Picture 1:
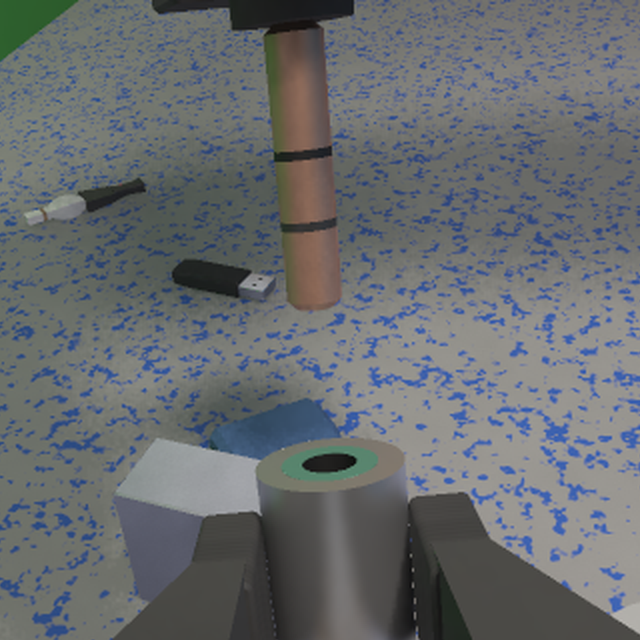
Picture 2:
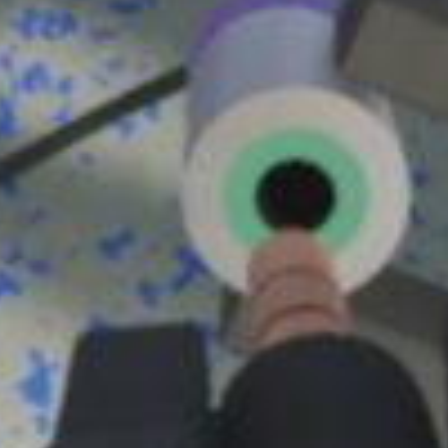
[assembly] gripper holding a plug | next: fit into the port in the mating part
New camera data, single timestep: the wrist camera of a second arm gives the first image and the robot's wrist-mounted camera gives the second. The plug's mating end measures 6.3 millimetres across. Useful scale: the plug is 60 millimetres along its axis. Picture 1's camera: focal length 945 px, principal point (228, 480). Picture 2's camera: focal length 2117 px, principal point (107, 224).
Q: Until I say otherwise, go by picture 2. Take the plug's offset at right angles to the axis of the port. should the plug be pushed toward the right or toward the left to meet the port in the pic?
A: toward the right
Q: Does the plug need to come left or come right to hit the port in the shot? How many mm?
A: Right, 1 mm
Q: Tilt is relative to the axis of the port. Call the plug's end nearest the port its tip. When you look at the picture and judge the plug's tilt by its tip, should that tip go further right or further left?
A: The tip should go further right.
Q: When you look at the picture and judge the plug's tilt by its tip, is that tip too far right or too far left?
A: The tip is too far left.
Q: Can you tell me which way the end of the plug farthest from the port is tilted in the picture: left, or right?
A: Right
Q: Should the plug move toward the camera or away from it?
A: away
